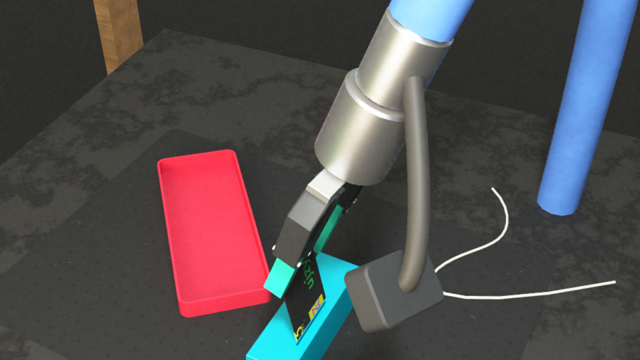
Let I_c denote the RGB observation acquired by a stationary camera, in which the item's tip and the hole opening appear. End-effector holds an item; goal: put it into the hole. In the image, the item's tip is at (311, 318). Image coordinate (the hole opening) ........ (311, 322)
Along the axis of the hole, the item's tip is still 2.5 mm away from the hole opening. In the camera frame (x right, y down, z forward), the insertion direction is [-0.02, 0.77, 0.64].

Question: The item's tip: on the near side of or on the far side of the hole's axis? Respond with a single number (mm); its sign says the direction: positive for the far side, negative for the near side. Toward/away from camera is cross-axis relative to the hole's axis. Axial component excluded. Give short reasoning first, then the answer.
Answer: Tip at (311, 318), hole at (311, 322)
Gap along the axis ≈ 2.5 mm
Pushed straight in, it lands at (311, 320)
Its miss has a component of 1.8 px to the far side
Scale that way ≈ 0.91 px/mm
Offset = 1.8 / 0.91 = 2.0 mm
Answer: +2.0
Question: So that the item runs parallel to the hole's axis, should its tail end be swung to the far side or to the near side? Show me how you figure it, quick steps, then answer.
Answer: Tip at (311, 318)
50 mm back along its center line: (299, 275)
If it were straight, that would be at (312, 279)
The difference has a component of 4.9 px to the far side
At about 0.9 px/mm, that's 4.9 / 0.9 = 5.4 mm
Its tail end leans asin(5.4 / 50) = 6° that way, so its tip points to the near side
Answer: Near side
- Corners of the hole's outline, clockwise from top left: (324, 301), (326, 301), (298, 344), (296, 344)
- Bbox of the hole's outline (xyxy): [296, 301, 326, 344]
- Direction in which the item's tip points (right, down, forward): [0.19, 0.82, 0.54]
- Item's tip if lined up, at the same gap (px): (311, 320)
